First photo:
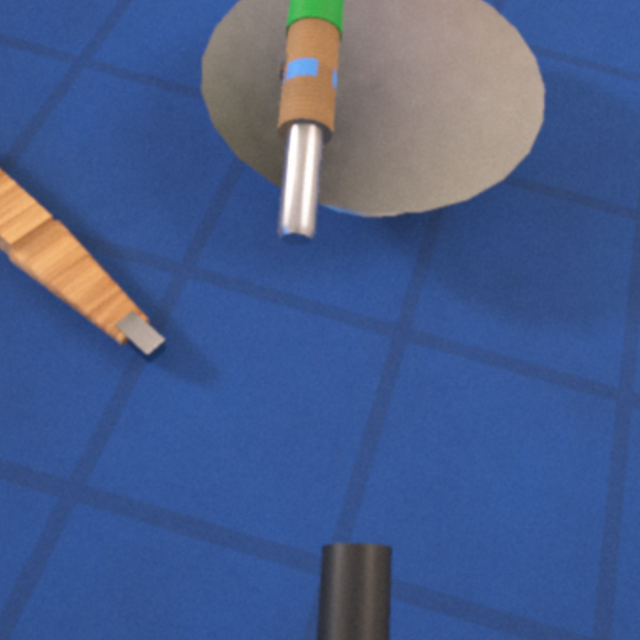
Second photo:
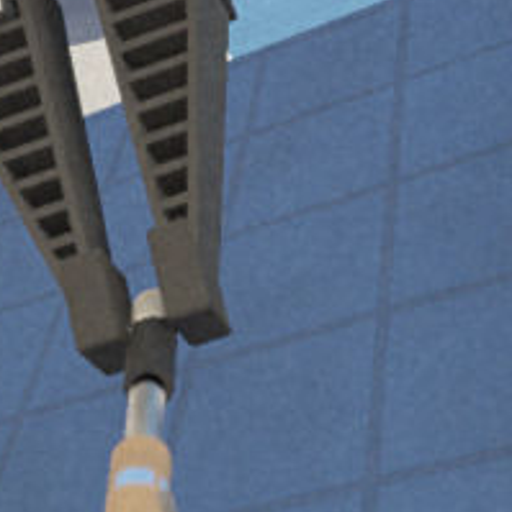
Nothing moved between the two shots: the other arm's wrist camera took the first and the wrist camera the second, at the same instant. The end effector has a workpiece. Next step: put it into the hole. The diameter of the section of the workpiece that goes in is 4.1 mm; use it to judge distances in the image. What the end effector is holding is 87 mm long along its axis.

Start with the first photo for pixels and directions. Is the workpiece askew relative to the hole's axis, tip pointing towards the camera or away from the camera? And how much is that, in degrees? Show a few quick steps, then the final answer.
Tip at (295, 239)
30 mm back along its center line: (315, 22)
If it were straight, that would be at (316, 22)
The difference has a component of 0.3 px away from the camera
At about 5.12 px/mm, that's 0.3 / 5.12 = 0.1 mm
Its rear end leans asin(0.1 / 30) = 0° that way
=> 0°
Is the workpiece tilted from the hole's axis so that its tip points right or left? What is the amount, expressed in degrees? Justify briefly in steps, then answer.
Tip at (295, 239)
30 mm back along its center line: (315, 22)
If it were straight, that would be at (316, 22)
The difference has a component of 0.9 px left
At about 8.03 px/mm, that's 0.9 / 8.03 = 0.1 mm
Its rear end leans asin(0.1 / 30) = 0° that way
=> 0°
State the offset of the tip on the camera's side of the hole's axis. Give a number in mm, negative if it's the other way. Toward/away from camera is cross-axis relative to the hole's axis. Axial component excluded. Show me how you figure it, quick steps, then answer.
The first photo: tip at (295, 239), hole at (357, 547)
The second photo: tip at (147, 394), hole at (148, 386)
Let g be the gap along the axis, d the offset away from the first photo's camera, and s the offset to the right in the first photo
s ≈ -8.7 mm
In the first photo it looks 30.3 mm out along the axis: 0.99 g - 0.11 d = 30.3
In the second photo it looks 0.9 mm out along the axis: 0.51 g + 0.72 d + 0.46 s = 0.9
Solving: g = 29.1 mm, d = -13.8 mm
=> 13.8
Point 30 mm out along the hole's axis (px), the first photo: (369, 283)
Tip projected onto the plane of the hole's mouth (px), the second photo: (157, 283)
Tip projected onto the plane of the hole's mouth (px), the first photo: (268, 527)
